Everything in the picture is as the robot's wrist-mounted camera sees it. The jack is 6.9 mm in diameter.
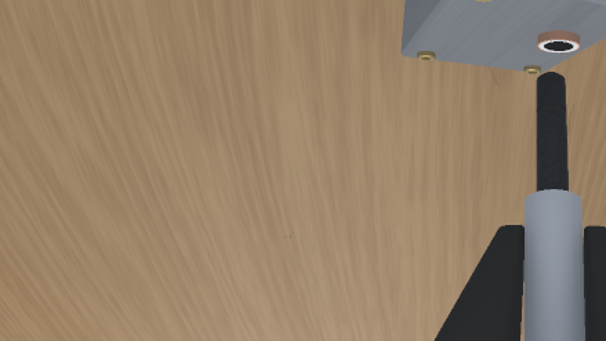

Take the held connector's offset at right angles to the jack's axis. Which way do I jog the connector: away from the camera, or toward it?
away

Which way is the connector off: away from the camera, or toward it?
toward

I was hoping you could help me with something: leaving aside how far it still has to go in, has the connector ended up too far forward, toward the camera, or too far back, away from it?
forward

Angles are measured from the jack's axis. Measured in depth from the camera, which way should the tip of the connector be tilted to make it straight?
Toward the camera

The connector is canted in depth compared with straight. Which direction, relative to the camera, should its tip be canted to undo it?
Toward the camera

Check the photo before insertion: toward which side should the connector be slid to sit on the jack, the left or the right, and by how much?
The right, 2 mm
